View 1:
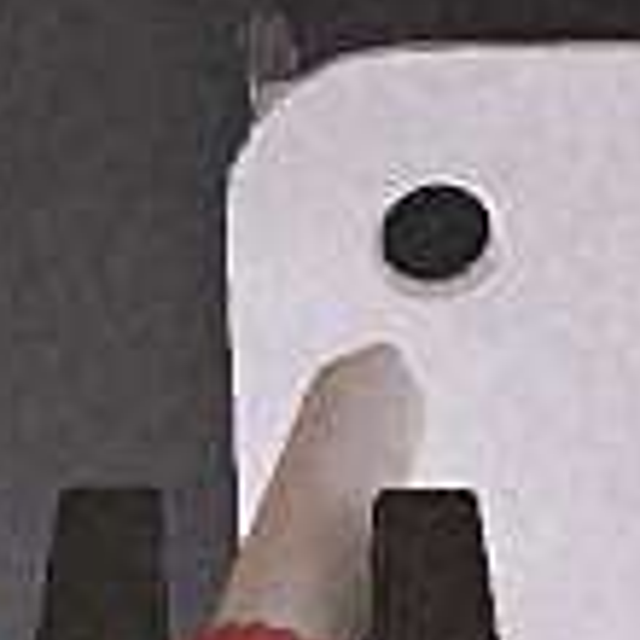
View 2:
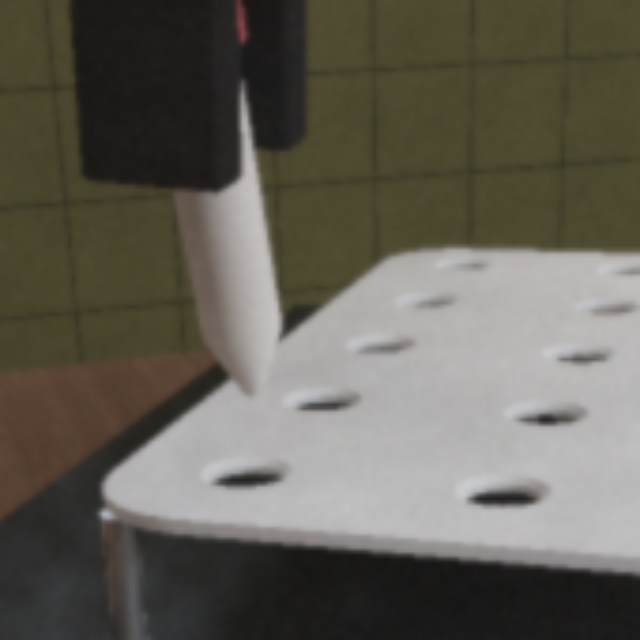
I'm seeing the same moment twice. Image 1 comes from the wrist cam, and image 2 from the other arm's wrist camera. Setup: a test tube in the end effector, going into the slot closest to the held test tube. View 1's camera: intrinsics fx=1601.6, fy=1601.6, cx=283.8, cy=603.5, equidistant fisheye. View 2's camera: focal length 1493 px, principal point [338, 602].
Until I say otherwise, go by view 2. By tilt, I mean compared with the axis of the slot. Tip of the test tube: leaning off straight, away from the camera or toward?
Away

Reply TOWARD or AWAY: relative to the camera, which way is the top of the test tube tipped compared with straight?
TOWARD

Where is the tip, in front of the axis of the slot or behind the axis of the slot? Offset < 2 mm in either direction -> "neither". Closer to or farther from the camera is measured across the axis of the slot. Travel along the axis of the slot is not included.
In front

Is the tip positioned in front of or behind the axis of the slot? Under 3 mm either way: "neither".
In front
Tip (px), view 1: [384, 354]
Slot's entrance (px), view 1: [438, 240]
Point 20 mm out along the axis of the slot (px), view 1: [476, 342]
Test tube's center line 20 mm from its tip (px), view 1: [342, 477]
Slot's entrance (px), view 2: [246, 471]
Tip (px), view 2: [253, 391]
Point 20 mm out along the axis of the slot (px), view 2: [239, 333]
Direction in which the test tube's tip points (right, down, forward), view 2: [0.12, 0.76, 0.64]
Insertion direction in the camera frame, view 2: [0.03, 0.91, 0.41]
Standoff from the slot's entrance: 14 mm
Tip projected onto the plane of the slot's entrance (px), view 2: [258, 490]
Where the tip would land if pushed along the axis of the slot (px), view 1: [365, 282]
